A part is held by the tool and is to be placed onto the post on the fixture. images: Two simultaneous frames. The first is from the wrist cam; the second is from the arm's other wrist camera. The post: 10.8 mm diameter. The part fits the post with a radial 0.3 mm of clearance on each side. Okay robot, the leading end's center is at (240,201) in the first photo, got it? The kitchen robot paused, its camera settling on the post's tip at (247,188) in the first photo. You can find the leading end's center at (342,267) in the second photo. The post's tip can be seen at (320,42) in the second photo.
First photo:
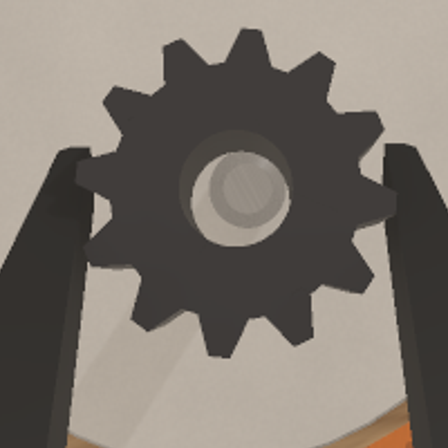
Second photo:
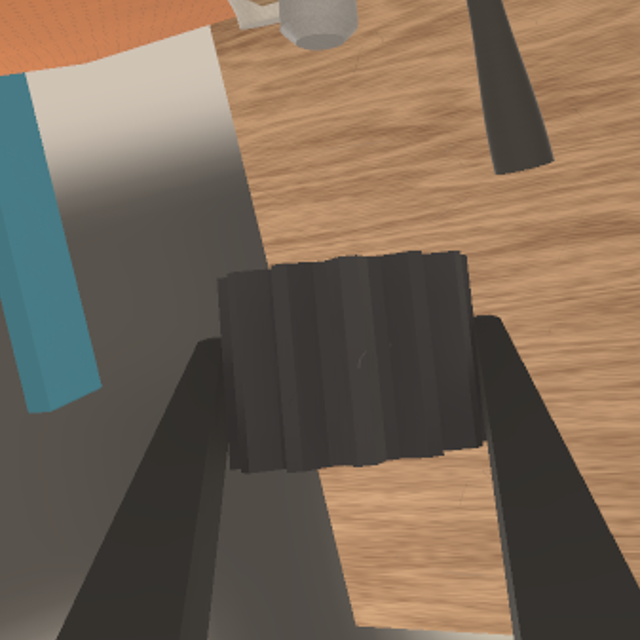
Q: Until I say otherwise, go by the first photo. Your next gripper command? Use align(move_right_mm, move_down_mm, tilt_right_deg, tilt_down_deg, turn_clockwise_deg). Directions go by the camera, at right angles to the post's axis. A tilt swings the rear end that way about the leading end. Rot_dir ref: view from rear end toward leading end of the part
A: align(0.9, -1.5, 1, 4, 0)
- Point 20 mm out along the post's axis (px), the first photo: (248,188)
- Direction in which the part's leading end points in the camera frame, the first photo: [0.00, 0.29, 0.96]
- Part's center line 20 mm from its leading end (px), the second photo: (357,427)
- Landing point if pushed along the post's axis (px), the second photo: (326,37)
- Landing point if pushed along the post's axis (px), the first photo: (241,199)
